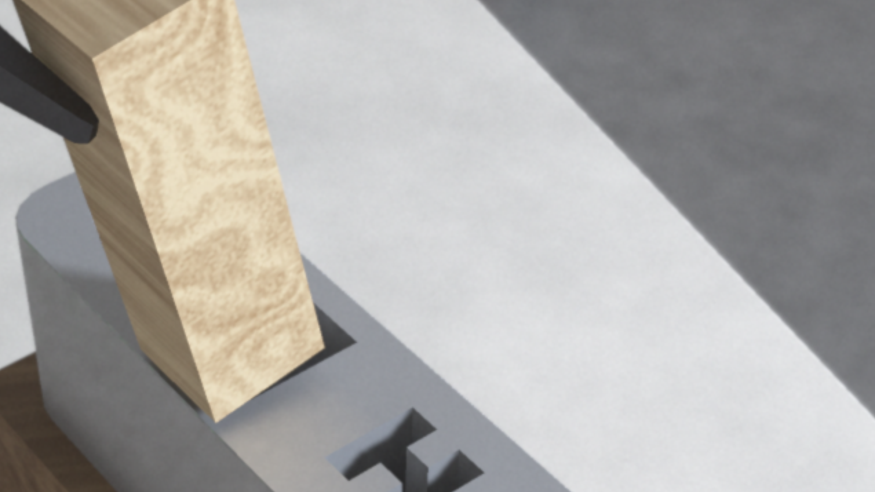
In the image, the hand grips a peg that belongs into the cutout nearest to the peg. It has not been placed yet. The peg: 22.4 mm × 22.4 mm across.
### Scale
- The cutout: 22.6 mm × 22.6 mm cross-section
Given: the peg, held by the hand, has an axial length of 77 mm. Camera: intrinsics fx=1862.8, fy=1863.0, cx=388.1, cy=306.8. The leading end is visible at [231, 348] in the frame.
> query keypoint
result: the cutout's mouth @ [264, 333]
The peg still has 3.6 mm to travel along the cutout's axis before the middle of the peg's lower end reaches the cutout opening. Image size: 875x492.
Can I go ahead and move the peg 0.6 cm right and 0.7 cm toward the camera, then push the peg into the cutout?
Not yet. That move goes the wrong way. Swing the peg's tail end 10 degrees right and 3 degrees away from the camera, pivoting on its leading end. Shift the peg 0.6 cm right and 0.7 cm away from the camera. Then push it straight in.
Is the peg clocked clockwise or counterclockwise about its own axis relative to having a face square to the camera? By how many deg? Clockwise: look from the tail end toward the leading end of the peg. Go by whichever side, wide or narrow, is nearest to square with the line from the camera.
Counterclockwise, 23 degrees
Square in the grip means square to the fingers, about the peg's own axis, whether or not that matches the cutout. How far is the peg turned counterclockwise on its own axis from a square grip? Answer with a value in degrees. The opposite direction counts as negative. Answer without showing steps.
-16
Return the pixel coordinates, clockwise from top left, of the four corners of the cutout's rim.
[173, 325], [279, 271], [357, 342], [249, 400]
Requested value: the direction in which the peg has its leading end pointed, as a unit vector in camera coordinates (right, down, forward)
[0.14, 0.67, 0.73]
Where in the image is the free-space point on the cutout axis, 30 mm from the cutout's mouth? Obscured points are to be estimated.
[259, 199]
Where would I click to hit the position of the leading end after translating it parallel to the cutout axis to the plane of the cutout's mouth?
[232, 363]
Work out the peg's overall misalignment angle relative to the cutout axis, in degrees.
10 degrees
